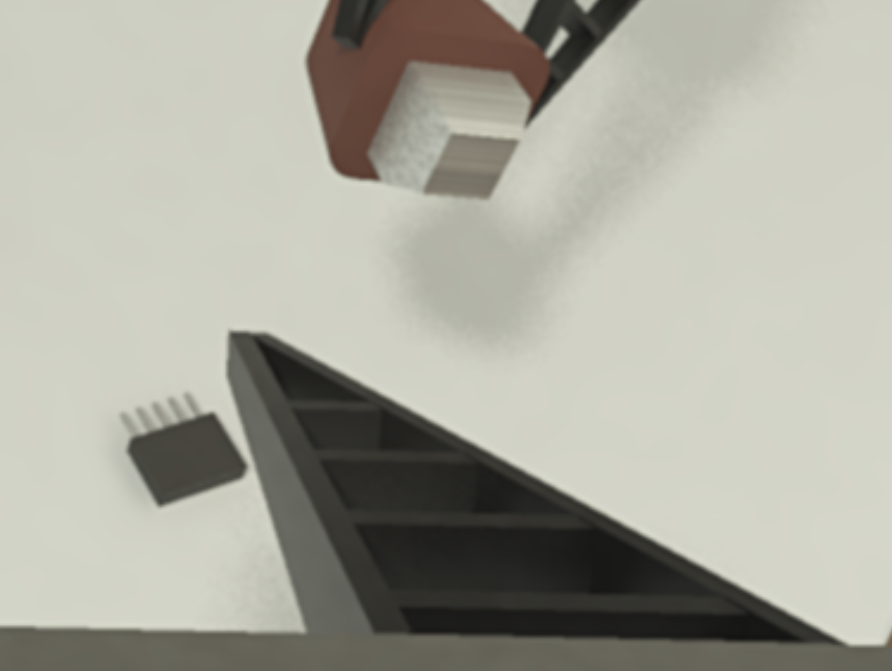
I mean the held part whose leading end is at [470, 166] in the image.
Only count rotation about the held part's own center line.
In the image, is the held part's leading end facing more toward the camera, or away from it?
toward
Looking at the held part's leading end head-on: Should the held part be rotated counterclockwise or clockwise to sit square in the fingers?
clockwise
